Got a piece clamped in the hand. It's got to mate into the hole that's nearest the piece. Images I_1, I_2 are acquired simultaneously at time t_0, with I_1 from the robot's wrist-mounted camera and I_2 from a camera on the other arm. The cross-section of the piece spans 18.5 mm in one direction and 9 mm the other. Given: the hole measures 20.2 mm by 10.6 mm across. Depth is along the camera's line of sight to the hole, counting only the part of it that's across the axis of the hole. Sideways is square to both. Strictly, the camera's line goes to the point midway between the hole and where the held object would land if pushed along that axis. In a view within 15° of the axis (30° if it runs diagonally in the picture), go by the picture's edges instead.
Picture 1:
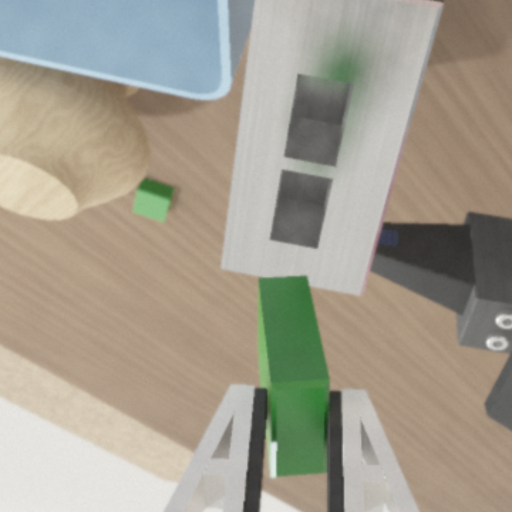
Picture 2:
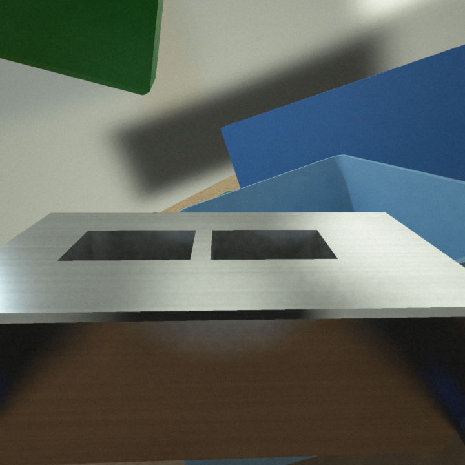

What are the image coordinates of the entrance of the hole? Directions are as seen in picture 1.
(300, 210)

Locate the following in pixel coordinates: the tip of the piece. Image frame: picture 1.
(282, 316)

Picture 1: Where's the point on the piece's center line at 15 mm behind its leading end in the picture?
(290, 369)

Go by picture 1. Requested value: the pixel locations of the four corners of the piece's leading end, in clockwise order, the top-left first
(262, 278), (302, 276), (301, 352), (262, 355)

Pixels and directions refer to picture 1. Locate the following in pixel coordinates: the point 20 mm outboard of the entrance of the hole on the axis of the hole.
(287, 281)

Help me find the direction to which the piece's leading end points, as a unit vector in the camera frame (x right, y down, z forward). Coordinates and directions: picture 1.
[-0.11, -0.38, 0.92]

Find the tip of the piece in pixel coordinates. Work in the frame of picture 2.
(78, 70)

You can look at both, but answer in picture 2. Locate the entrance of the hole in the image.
(134, 243)

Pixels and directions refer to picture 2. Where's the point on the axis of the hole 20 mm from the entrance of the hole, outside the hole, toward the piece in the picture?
(113, 117)

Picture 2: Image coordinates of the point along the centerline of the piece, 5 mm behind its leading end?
(76, 23)

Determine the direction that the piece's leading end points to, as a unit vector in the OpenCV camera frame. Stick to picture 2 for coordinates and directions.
[-0.28, 0.77, 0.58]

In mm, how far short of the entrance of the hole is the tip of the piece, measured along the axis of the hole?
26 mm

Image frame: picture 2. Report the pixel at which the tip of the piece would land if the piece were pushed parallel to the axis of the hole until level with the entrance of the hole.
(113, 244)

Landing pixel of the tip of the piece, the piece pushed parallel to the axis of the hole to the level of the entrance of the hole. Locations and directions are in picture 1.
(298, 222)

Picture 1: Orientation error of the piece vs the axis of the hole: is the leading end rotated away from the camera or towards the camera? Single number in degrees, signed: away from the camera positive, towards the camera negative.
15

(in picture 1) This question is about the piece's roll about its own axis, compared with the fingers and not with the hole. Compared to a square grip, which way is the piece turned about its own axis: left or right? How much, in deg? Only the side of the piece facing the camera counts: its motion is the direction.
1 degree left

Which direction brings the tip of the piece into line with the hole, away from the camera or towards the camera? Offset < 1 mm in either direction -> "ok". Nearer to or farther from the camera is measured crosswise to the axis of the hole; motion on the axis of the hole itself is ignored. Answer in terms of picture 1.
towards

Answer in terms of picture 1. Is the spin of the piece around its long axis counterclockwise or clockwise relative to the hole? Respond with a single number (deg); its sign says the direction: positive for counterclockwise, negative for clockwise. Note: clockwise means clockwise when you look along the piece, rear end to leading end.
8

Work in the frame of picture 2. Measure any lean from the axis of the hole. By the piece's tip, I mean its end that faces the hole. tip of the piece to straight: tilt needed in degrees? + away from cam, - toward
-16°

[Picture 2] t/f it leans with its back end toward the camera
true
